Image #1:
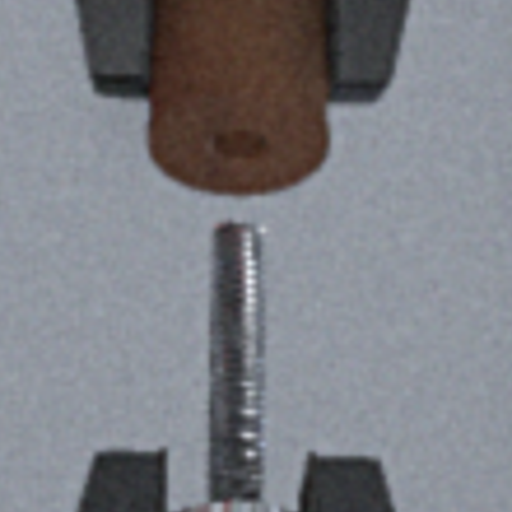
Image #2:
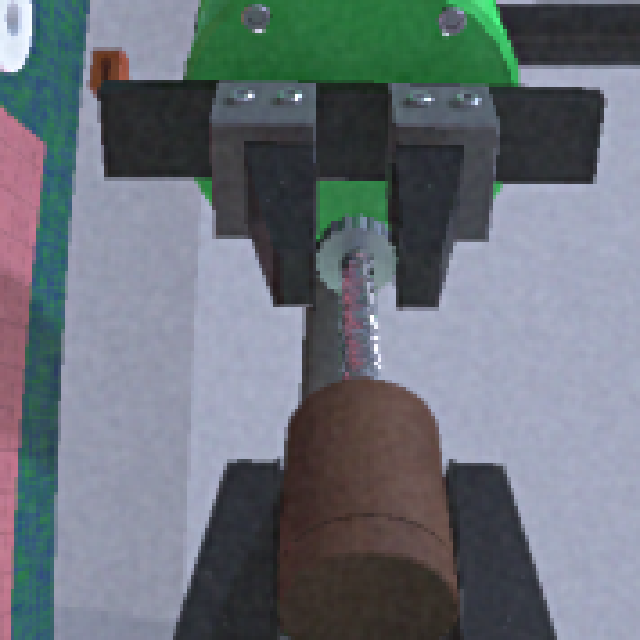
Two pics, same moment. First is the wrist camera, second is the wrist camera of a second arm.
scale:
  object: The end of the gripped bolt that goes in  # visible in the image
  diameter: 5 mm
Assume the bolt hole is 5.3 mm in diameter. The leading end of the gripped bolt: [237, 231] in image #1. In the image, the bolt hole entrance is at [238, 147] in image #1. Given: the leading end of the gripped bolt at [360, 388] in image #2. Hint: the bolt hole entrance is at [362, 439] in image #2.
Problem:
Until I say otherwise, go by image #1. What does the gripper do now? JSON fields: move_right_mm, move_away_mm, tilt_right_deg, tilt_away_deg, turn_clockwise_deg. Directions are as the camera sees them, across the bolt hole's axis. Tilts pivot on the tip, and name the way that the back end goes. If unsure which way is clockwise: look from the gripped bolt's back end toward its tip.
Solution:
{"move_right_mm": 0.0, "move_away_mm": 0.0, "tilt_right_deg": 0, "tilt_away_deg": 0, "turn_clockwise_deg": 0}
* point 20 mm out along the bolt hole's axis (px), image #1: [236, 330]
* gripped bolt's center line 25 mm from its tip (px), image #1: [235, 481]
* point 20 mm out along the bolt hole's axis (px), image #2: [358, 338]
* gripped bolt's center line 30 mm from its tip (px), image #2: [356, 259]
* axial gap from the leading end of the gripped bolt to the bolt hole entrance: 10 mm
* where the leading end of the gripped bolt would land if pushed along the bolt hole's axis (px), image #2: [362, 439]
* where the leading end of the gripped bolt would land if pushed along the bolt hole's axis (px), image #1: [238, 147]
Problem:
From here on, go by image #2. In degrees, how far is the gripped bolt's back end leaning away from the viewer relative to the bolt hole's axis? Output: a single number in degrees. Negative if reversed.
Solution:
0
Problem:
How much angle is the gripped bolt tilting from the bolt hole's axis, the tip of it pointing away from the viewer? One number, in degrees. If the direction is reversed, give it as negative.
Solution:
0
